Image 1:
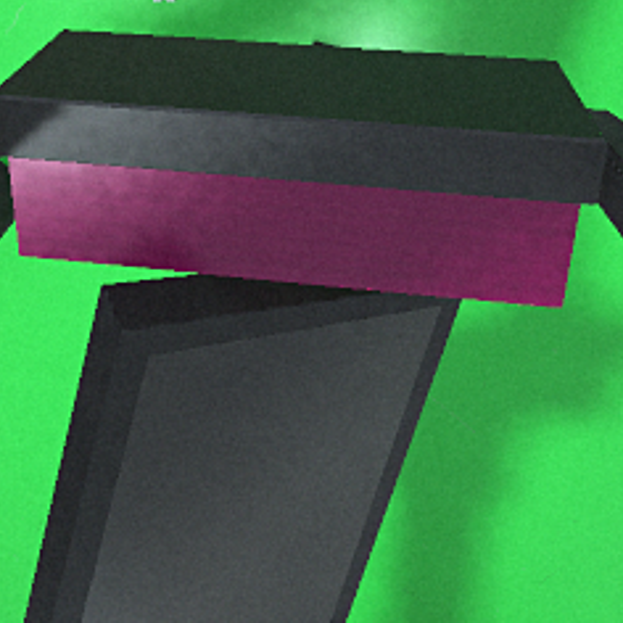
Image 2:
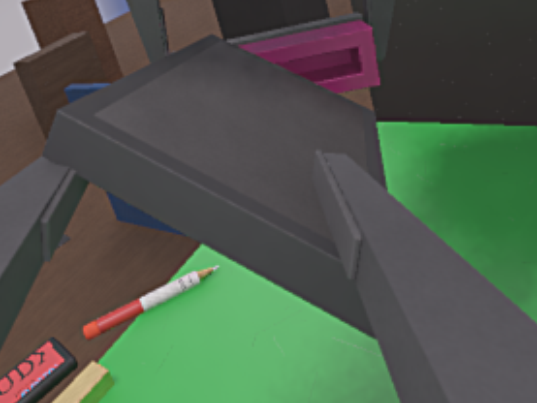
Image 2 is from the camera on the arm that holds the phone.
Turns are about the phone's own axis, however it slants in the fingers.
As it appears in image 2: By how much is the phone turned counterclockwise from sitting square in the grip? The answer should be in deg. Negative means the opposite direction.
-21
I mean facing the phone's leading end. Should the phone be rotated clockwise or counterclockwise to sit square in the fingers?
clockwise
